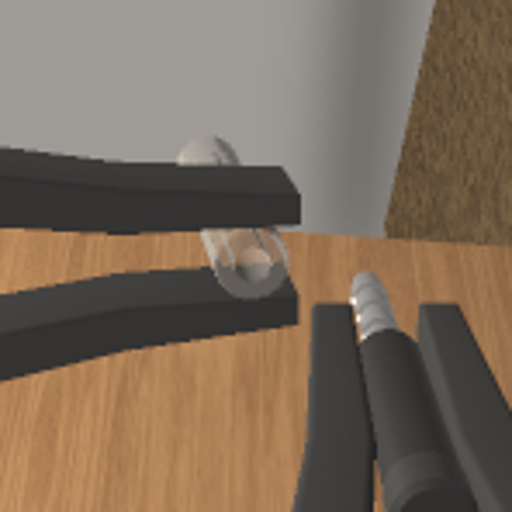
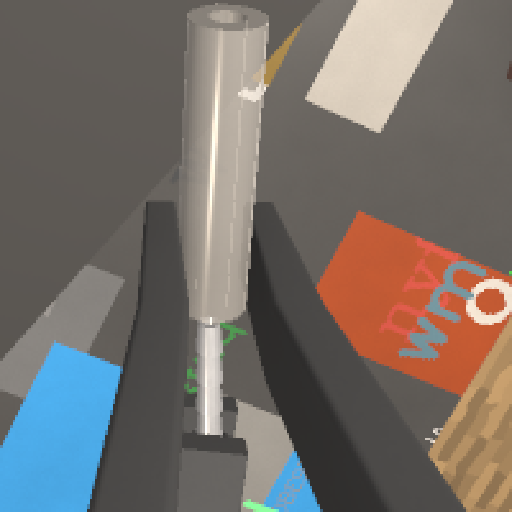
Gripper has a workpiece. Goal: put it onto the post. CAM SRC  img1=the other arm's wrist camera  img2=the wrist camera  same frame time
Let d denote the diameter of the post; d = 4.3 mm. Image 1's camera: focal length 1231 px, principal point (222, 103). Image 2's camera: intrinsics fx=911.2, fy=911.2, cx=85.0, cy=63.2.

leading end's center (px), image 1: (252, 265)
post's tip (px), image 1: (366, 284)
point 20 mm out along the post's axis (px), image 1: (349, 228)
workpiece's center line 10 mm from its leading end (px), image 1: (239, 236)
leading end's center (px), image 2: (210, 302)
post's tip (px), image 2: (209, 322)
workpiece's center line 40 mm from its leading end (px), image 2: (227, 27)
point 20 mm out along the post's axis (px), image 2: (209, 199)
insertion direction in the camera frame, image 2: [0.03, 0.97, 0.22]
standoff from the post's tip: 10.2 mm
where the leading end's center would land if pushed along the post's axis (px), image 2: (210, 369)
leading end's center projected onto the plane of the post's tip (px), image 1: (254, 295)
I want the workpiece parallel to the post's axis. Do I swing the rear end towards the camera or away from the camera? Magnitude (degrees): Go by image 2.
away, 9 degrees
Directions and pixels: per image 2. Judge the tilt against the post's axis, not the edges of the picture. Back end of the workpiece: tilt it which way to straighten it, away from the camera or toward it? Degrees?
Away from the camera, 9°
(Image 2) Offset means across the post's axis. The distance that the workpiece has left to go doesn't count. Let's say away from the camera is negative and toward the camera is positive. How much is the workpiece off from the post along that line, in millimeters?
+13.2 mm
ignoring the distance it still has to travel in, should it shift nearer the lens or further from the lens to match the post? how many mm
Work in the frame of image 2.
further from the lens, 13.2 mm
